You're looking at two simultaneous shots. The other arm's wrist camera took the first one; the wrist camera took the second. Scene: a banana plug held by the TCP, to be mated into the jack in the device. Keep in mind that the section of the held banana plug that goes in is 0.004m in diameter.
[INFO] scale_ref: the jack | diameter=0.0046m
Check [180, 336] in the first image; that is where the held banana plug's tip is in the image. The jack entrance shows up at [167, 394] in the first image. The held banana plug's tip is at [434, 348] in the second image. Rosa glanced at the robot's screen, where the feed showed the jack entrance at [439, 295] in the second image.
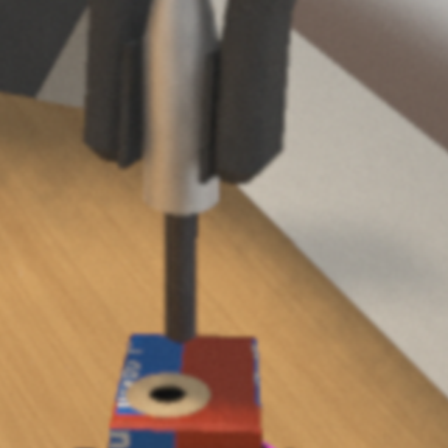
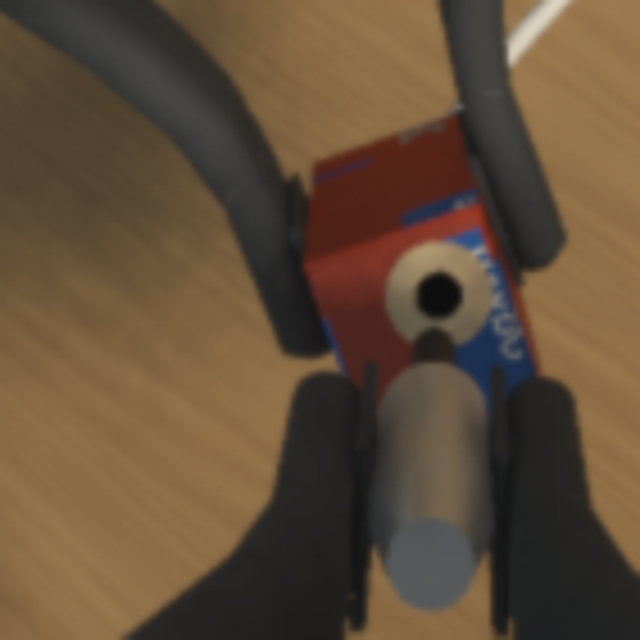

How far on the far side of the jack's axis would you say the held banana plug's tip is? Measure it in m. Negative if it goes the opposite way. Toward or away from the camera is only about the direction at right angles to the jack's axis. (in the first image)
0.002
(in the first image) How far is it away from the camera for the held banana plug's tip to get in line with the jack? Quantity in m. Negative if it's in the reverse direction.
-0.002
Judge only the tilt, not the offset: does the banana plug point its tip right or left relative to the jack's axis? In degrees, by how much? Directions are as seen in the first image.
0°
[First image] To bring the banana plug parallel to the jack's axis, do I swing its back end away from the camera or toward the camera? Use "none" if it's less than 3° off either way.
away
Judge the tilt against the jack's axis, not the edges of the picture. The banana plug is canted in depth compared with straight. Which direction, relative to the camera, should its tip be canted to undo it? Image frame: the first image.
Toward the camera
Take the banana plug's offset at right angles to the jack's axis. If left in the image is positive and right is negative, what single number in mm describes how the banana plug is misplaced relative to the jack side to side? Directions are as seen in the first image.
-1 mm
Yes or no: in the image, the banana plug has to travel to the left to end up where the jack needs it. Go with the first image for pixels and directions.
Yes
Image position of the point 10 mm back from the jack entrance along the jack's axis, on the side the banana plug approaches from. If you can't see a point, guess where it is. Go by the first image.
[168, 312]
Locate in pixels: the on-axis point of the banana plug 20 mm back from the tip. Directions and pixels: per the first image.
[181, 180]
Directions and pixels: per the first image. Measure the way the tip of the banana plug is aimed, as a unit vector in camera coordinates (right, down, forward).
[-0.01, 0.98, 0.21]
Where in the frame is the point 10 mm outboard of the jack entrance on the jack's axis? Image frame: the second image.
[444, 342]
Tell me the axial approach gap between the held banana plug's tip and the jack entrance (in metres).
0.006
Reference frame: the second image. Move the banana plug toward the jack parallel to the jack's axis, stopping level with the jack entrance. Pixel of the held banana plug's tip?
[431, 319]
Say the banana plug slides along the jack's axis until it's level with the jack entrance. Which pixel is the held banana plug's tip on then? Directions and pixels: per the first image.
[179, 387]
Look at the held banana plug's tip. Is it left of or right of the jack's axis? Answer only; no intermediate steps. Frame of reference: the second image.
left
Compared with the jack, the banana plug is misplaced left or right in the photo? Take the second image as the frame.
Left
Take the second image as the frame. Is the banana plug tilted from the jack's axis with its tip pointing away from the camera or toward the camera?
away
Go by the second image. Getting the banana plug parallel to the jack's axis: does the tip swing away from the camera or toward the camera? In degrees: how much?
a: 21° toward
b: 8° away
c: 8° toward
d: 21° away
c
